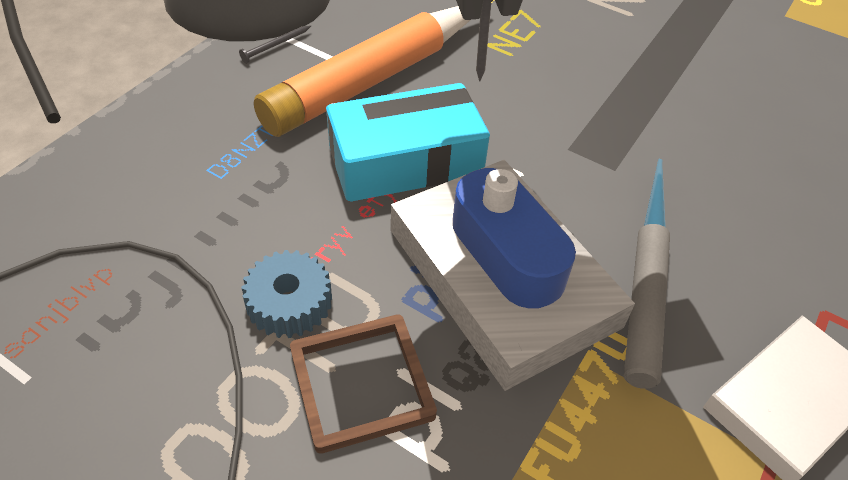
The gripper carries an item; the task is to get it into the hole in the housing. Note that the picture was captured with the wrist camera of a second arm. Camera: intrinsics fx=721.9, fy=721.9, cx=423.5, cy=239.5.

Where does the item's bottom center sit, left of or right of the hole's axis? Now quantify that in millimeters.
11.2 mm left
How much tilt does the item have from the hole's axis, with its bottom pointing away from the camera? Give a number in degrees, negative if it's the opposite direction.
1
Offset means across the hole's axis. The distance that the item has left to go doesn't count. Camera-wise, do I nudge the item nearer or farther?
nearer
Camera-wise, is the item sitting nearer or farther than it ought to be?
farther
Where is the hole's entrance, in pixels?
[502, 179]
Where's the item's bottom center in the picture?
[479, 81]
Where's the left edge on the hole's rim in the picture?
[496, 178]
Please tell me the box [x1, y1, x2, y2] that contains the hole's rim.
[496, 175, 507, 183]
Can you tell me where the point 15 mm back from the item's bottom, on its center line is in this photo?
[483, 40]
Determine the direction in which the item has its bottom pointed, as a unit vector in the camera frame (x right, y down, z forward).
[-0.01, 0.63, 0.78]
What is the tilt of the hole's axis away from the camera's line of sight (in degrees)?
45
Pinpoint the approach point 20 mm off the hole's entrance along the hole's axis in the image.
[511, 129]
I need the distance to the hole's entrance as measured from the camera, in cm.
21.8 cm
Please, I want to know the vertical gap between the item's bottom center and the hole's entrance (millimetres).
12.8
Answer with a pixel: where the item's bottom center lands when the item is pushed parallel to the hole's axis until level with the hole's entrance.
[475, 112]
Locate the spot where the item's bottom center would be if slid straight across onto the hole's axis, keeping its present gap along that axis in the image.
[507, 148]
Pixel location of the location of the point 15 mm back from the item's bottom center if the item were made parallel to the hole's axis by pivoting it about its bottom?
[484, 40]
